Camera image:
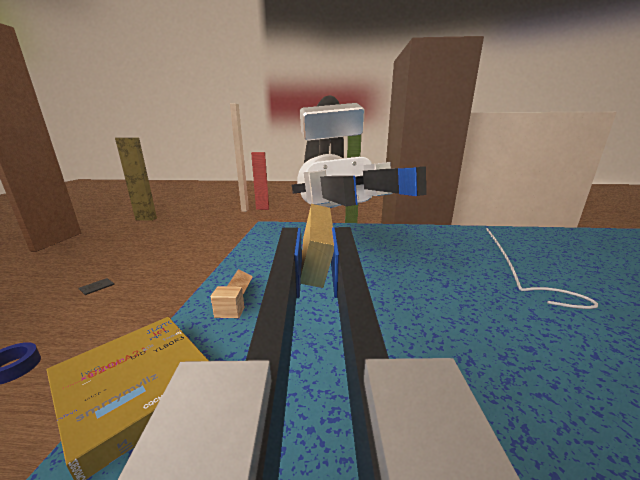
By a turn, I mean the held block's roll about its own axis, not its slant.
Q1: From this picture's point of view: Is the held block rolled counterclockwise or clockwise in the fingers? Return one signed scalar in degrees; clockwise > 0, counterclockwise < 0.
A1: 13
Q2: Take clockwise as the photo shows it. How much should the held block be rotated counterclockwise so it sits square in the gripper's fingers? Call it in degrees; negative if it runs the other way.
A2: 13
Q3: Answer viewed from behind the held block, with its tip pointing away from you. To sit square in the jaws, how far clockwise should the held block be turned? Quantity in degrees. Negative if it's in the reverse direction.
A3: -13
